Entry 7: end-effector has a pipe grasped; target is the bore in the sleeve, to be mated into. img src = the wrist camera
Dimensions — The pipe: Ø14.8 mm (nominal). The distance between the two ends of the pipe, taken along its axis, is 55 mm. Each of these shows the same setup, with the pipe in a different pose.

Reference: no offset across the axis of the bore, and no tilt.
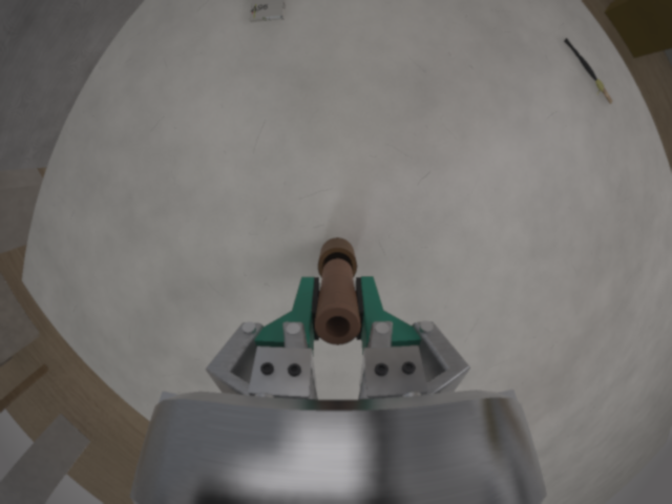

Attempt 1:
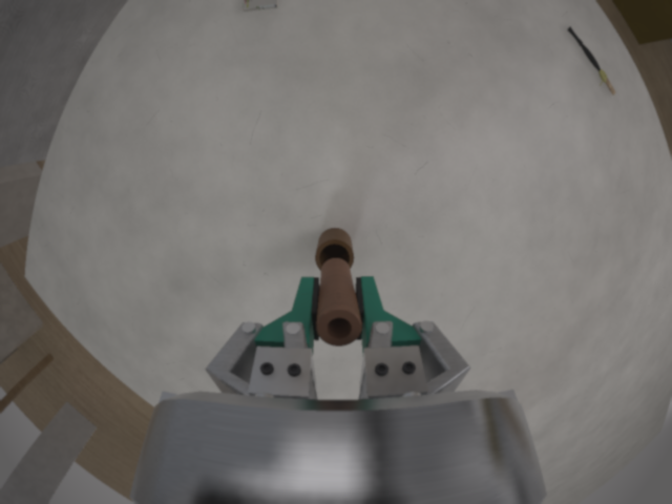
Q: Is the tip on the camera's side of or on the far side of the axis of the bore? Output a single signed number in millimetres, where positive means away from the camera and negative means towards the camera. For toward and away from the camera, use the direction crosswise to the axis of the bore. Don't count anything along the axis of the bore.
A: 2.1
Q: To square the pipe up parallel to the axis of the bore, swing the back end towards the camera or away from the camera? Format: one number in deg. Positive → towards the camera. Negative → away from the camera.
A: -3
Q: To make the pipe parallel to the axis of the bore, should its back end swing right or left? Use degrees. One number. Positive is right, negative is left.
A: -1
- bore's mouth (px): (334, 258)
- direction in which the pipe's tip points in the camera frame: [-0.02, -0.27, 0.96]

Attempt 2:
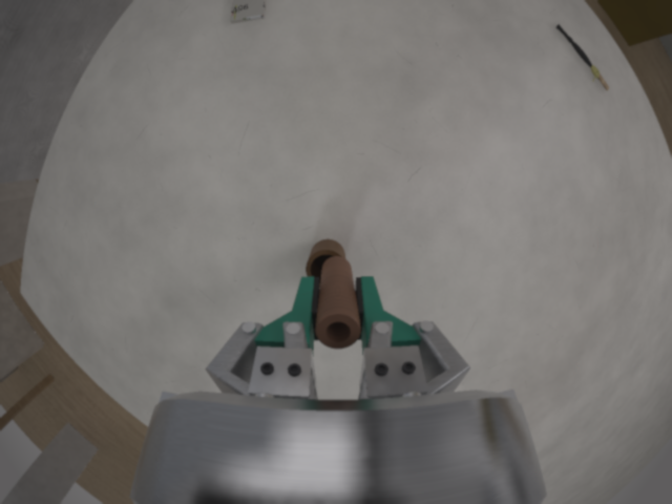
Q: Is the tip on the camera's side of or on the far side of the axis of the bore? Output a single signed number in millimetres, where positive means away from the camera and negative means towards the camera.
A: -1.8
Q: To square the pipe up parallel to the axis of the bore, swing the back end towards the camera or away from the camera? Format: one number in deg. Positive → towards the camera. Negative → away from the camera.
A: 4
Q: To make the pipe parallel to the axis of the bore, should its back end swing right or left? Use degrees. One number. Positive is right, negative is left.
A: -1
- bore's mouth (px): (326, 269)
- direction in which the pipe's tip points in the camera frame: [0.00, -0.31, 0.95]

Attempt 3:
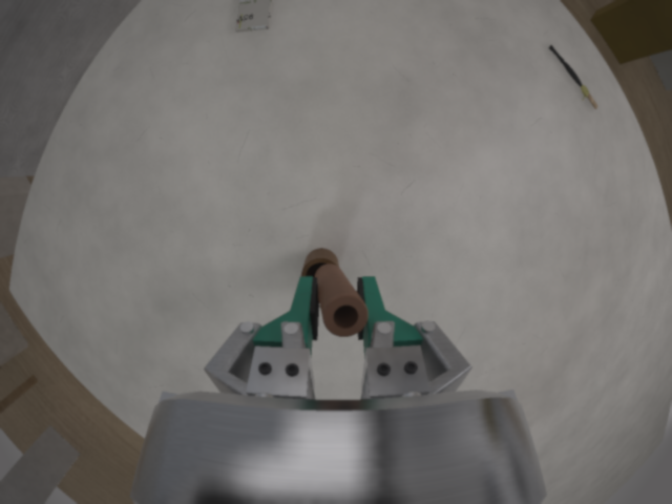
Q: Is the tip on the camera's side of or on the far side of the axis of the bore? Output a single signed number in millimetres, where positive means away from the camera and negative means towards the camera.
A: -2.1
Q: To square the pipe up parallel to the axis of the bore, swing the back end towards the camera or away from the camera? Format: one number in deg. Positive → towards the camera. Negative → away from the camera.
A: -4
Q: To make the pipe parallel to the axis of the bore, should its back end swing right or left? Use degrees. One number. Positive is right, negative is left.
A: -5
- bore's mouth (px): (320, 277)
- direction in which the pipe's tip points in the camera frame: [-0.12, -0.14, 0.98]

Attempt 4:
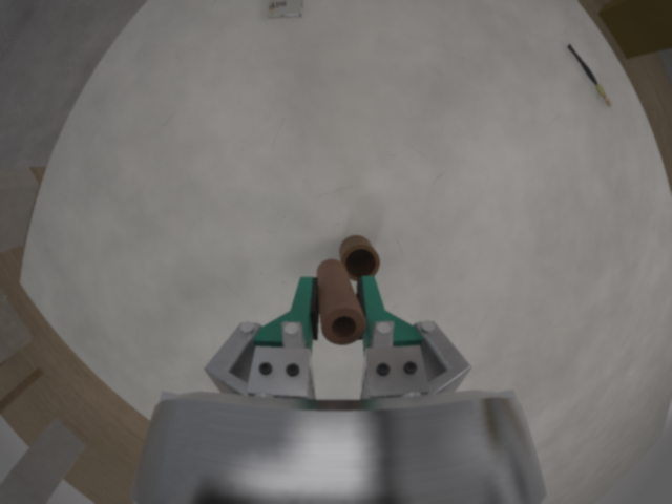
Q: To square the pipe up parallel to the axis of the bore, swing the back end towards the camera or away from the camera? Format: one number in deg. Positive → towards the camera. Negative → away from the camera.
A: 1
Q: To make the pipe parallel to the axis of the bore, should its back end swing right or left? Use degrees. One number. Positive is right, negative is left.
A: -3
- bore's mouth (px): (360, 263)
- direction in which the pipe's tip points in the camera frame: [-0.09, -0.25, 0.96]

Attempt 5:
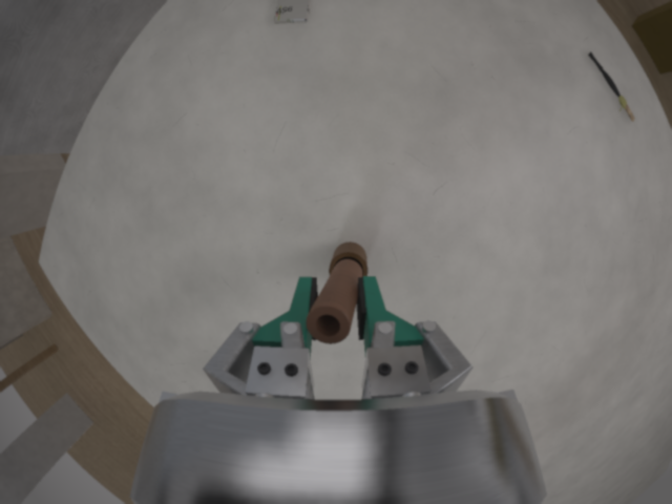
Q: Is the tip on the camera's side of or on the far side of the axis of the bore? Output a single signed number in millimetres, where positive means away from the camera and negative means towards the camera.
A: -2.6
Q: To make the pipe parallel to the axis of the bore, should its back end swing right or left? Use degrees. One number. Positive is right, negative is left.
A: 4
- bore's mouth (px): (348, 271)
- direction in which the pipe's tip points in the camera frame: [0.16, -0.24, 0.96]
